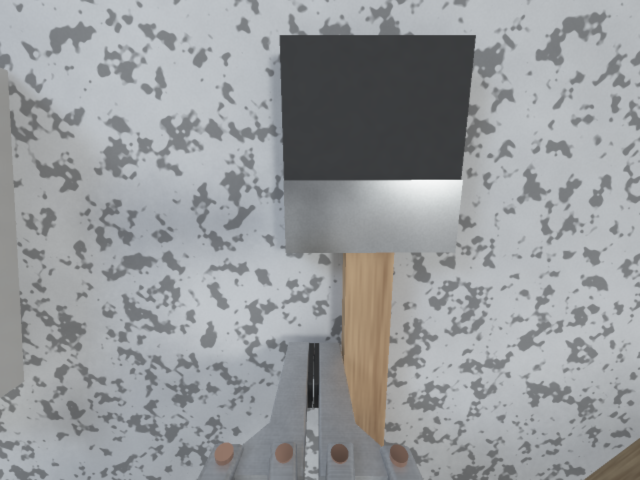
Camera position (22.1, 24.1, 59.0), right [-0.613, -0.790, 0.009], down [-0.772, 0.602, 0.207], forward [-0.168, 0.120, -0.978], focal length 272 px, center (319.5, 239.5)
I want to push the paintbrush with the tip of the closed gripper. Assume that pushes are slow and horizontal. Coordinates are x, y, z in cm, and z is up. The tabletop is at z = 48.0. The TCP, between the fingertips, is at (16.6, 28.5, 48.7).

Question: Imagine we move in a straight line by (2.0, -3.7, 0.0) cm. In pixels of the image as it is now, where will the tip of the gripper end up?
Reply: (356, 266)

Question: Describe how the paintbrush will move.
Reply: It slides, and turns counterclockwise by about 15° (seen from above).

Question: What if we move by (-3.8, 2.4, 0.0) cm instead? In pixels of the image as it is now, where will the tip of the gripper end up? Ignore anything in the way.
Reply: (324, 440)
